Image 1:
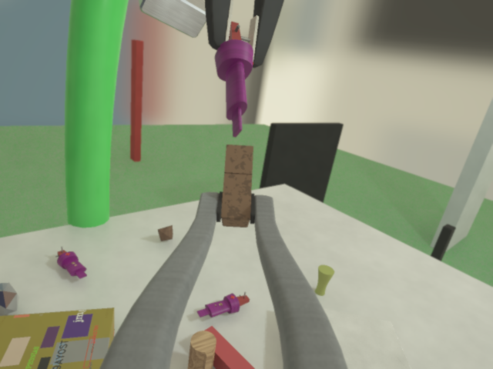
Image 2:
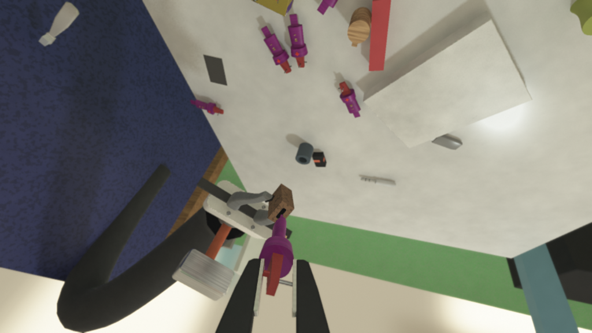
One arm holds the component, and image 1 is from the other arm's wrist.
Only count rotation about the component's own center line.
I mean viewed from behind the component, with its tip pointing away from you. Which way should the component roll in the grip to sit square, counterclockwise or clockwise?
counterclockwise

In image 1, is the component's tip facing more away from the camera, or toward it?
toward
